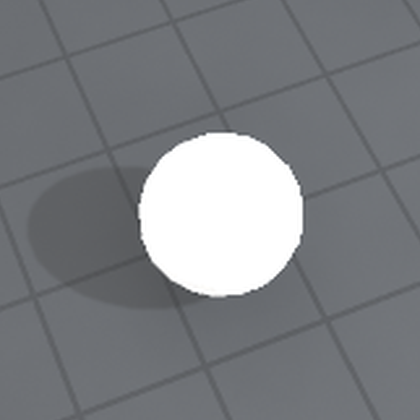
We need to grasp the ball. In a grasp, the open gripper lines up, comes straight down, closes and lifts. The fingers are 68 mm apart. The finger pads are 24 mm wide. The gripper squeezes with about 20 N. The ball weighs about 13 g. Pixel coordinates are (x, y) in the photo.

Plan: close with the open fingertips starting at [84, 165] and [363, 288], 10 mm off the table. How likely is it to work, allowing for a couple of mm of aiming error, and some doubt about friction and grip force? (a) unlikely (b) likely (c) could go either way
b
